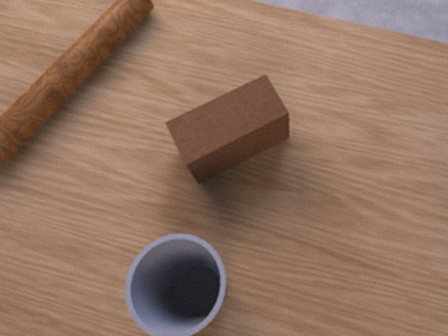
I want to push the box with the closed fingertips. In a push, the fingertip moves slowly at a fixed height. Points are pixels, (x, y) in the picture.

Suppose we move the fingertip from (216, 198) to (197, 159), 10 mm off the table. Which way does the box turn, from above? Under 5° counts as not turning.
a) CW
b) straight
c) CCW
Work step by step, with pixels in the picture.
In the picture, it goes mostly up.
The center of mass is at (231, 130). Projected to the push's height, it's at (233, 138).
The push's line passes left of the center of mass.
Pushing up, left of the center of mass, turns it clockwise.
Answer: a
